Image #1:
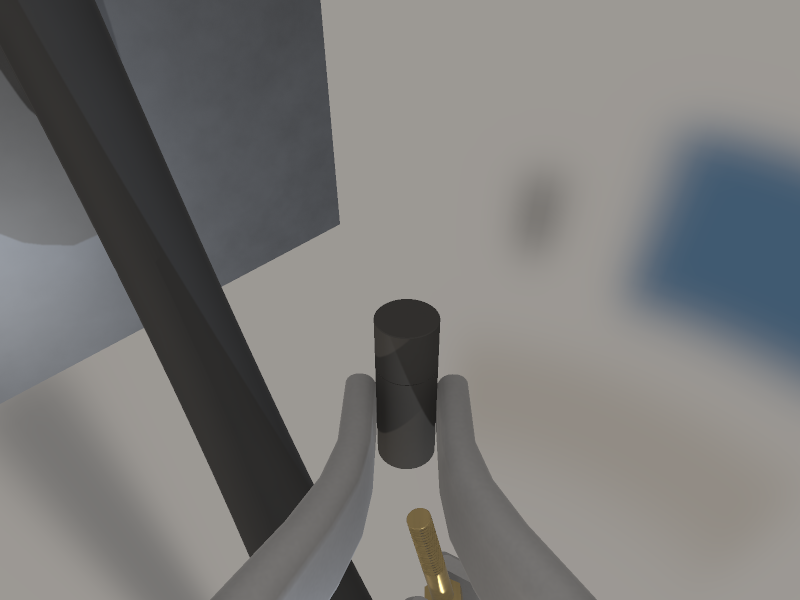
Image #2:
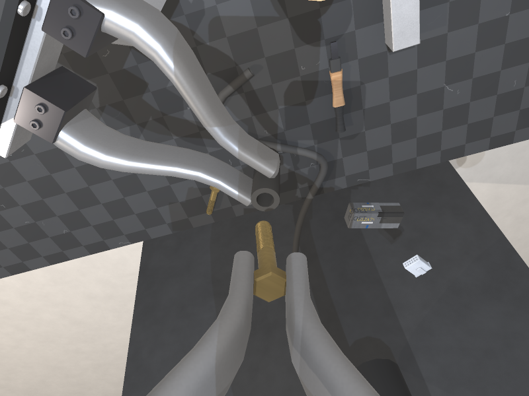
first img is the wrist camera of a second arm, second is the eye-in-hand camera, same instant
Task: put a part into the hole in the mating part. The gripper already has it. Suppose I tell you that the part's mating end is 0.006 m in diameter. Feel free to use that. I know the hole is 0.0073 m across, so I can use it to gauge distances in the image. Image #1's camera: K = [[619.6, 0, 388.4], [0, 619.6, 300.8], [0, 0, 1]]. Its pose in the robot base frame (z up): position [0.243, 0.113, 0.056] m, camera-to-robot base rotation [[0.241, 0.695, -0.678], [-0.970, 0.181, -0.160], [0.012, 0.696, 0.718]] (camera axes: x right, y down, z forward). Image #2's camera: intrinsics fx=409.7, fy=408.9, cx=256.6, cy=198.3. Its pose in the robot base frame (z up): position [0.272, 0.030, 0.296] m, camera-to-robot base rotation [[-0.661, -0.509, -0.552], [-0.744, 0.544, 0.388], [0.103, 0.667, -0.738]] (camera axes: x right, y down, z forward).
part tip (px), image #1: [418, 517]
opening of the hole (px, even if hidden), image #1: [406, 446]
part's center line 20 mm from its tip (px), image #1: [434, 568]
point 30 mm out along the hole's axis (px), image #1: [405, 531]
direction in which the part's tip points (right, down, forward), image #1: [-0.22, -0.81, -0.54]
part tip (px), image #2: [263, 227]
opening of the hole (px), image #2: [265, 200]
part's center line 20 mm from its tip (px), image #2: [266, 257]
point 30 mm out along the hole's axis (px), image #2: [262, 249]
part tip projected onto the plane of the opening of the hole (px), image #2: [265, 193]
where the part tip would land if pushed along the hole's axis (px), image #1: [420, 453]
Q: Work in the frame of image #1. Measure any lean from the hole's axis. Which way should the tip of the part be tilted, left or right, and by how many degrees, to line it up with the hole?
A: Right, 12 degrees
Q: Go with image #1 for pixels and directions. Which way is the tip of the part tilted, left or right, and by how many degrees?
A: Left, 12 degrees
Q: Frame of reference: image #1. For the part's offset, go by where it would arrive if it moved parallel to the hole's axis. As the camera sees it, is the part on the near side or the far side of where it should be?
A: the near side
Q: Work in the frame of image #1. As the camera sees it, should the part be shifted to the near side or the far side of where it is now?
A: the far side
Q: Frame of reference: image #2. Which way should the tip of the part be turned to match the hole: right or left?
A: Right
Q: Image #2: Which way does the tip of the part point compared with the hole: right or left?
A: Left
